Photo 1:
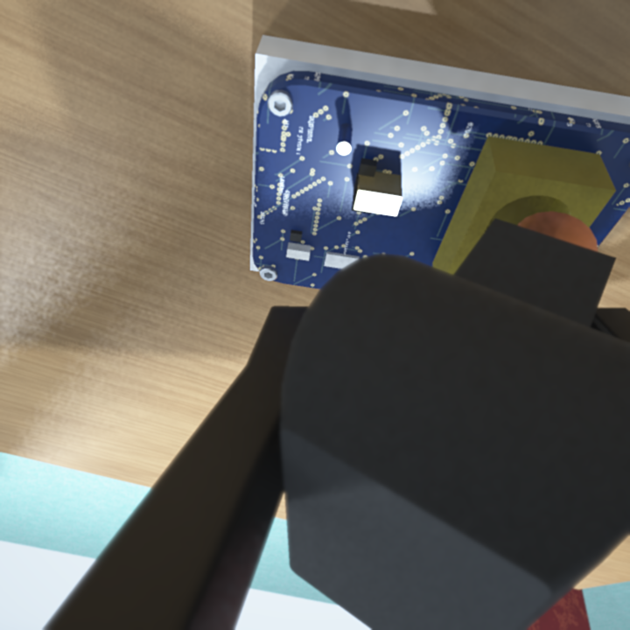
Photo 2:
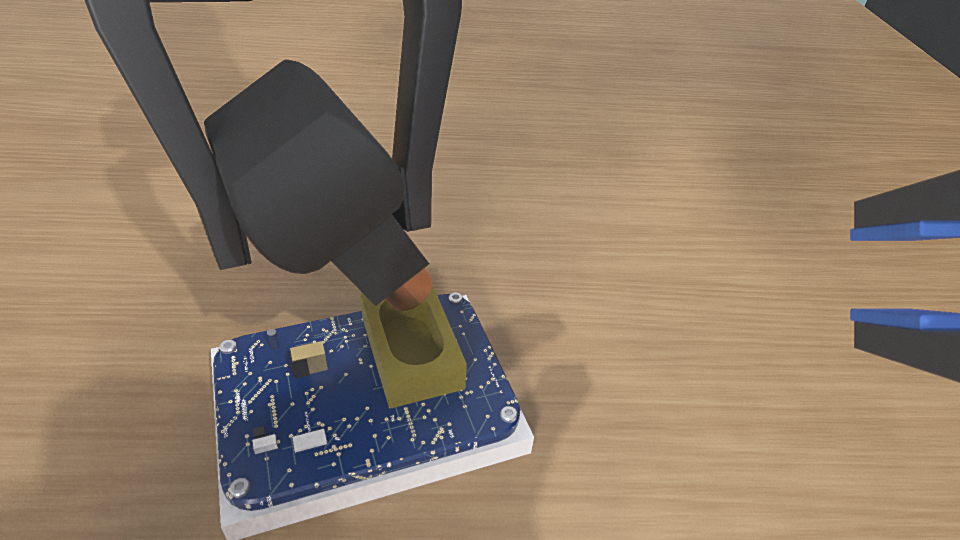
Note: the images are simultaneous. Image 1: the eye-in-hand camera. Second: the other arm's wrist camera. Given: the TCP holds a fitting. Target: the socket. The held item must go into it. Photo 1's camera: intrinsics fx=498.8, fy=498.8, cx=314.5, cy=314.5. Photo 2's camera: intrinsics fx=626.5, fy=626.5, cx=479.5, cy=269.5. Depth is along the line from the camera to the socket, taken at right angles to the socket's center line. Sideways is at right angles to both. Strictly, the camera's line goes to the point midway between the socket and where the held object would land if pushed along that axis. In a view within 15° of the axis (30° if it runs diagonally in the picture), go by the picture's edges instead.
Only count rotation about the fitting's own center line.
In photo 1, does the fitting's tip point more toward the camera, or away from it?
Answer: Away
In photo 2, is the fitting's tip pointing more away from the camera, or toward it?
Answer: Away
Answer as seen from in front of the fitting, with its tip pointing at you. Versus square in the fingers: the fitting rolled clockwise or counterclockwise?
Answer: Counterclockwise
